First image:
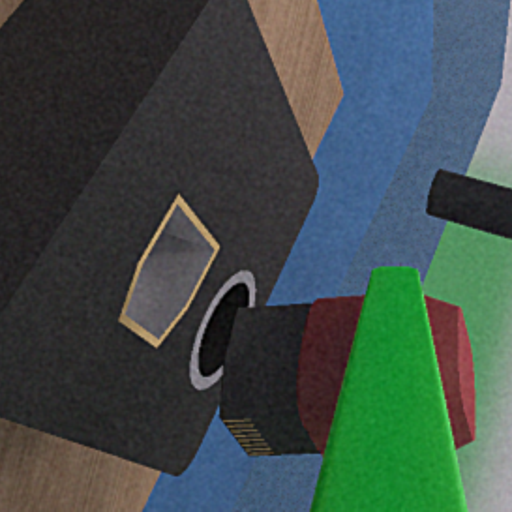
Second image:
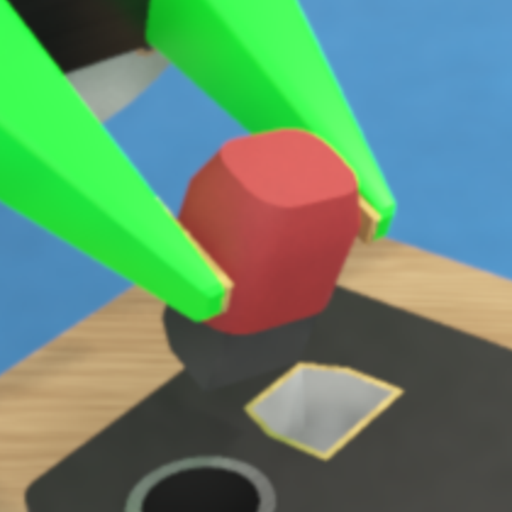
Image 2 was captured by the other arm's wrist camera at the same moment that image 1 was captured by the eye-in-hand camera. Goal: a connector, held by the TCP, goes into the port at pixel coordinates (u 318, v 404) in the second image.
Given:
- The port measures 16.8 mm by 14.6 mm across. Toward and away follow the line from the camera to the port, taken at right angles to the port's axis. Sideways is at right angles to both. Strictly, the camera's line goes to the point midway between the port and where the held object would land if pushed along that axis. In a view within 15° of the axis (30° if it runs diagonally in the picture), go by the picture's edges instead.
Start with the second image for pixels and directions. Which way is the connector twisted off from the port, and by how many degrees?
Clockwise, 14°
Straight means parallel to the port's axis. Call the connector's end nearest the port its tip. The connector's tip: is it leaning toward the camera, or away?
away
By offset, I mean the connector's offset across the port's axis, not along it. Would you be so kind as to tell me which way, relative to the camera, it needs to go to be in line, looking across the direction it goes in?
Away from the camera
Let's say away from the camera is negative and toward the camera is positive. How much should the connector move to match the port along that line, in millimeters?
-1.8 mm
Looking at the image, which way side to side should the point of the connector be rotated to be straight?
Right
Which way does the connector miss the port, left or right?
left
